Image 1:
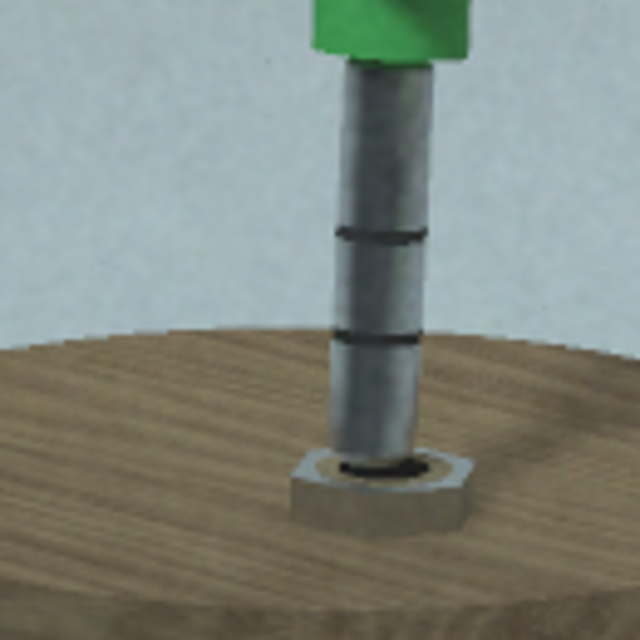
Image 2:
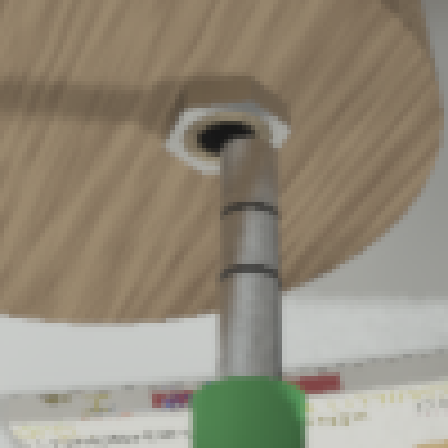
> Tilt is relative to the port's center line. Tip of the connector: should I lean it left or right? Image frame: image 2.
Left.
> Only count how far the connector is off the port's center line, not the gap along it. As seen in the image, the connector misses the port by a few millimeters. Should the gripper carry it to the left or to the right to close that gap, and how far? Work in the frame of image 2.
To the left, 2 mm
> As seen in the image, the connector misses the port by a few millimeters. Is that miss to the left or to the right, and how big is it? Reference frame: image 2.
To the right, 2 mm
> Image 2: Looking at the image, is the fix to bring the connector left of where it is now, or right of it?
The fix is to bring it left.
